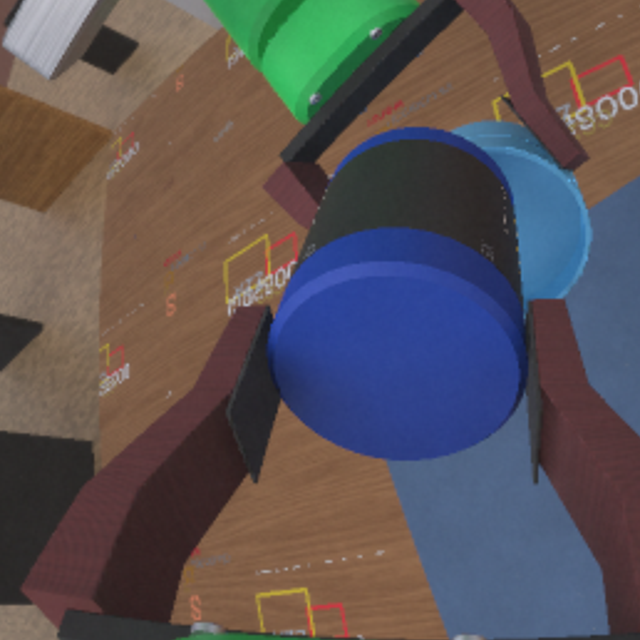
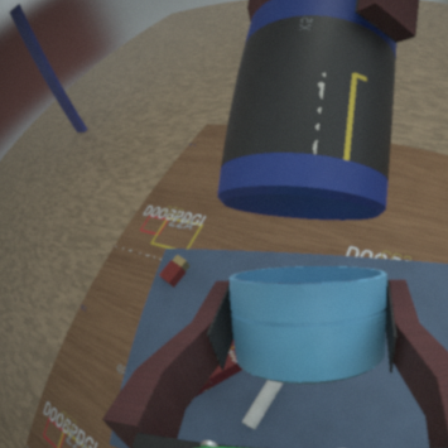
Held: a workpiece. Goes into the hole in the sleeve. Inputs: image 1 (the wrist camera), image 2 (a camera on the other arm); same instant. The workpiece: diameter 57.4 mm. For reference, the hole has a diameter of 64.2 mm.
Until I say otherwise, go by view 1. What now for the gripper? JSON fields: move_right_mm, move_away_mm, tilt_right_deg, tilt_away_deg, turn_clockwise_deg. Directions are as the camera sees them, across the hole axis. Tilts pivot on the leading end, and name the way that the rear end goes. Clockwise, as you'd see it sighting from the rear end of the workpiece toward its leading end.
{"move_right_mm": 24.8, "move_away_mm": 19.4, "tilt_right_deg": 0, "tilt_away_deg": -6, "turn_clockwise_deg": 0}
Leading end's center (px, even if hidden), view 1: (419, 212)
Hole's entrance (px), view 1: (494, 241)
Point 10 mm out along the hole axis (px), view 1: (495, 253)
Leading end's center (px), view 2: (301, 209)
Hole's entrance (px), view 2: (307, 272)
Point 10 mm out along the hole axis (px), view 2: (307, 249)
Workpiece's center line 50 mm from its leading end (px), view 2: (316, 80)
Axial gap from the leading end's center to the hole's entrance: 25.1 mm
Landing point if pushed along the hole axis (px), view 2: (302, 282)
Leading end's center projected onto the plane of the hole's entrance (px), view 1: (425, 184)
